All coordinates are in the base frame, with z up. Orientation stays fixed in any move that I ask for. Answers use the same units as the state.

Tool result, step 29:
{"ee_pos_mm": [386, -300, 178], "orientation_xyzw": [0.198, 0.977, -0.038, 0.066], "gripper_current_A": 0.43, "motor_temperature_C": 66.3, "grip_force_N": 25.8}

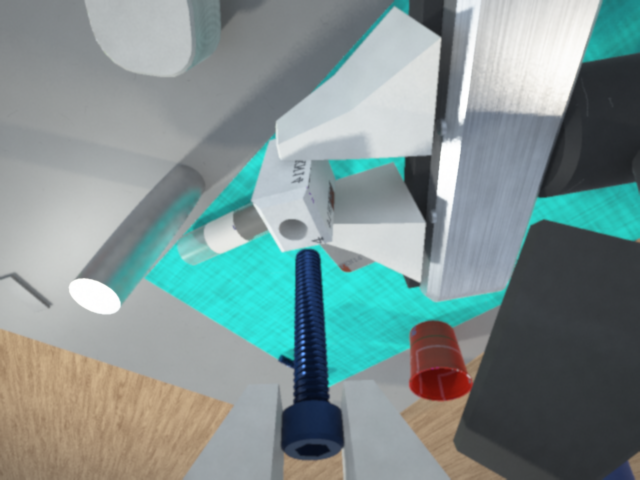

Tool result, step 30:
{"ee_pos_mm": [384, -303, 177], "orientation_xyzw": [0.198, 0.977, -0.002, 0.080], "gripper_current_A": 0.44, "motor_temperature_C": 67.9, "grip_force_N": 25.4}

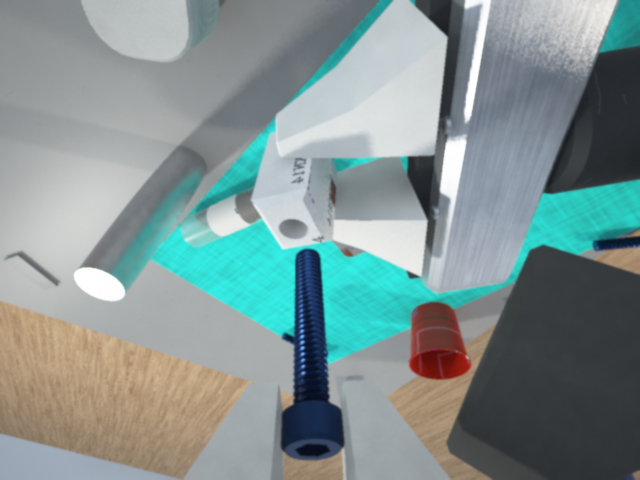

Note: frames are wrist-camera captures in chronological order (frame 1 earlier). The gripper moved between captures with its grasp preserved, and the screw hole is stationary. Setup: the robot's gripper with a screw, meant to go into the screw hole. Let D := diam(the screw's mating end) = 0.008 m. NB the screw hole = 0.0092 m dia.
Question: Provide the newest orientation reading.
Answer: [0.198, 0.977, -0.002, 0.080]
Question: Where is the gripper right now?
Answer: [384, -303, 177]
